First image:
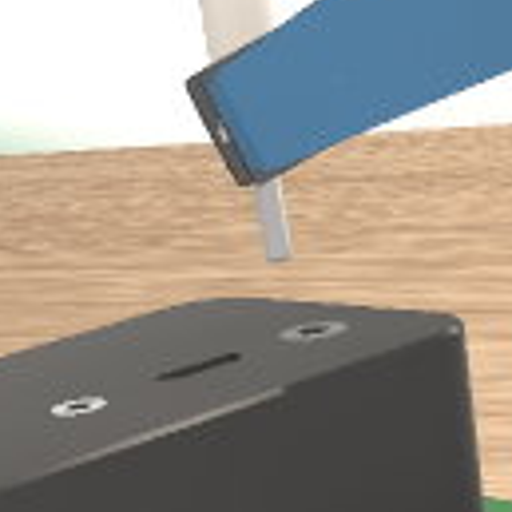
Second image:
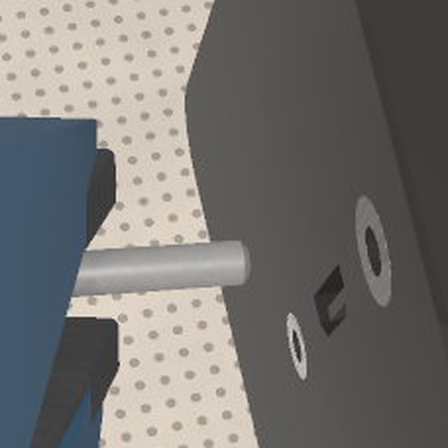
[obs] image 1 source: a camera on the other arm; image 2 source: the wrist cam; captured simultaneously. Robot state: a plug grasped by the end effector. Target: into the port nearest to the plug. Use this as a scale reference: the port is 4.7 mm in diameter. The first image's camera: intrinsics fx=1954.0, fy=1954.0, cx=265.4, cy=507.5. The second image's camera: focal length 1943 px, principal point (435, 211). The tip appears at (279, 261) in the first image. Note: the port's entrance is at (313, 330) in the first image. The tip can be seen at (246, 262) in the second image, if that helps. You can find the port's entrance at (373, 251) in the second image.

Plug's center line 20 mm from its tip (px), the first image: (255, 121)
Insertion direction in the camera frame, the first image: [0.14, 0.95, 0.29]
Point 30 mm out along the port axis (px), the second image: (35, 318)
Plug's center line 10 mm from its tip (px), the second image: (134, 269)
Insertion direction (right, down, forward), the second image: [0.94, -0.18, 0.28]
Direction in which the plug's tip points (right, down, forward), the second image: [0.95, -0.06, 0.30]
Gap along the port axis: 1.07 cm
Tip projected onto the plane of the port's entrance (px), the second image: (362, 239)
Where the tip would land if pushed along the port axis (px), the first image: (289, 334)
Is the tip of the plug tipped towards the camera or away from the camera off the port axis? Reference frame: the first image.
Towards
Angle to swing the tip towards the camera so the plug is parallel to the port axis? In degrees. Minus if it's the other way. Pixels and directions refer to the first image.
-6.9
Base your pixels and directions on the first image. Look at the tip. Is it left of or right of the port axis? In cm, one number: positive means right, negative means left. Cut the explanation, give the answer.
-0.34
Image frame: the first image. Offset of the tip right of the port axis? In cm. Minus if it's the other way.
-0.34
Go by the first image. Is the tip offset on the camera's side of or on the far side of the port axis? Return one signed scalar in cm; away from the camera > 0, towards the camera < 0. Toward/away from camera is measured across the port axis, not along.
-0.04
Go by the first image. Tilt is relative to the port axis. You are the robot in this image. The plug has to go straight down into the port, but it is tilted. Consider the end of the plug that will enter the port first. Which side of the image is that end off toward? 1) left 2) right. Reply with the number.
2
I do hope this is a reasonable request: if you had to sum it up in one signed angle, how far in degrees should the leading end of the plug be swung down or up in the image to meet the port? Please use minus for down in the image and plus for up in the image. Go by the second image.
+7.0°
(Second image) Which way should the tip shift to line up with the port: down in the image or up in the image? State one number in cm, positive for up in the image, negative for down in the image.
-0.13
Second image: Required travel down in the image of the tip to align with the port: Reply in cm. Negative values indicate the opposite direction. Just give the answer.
0.13
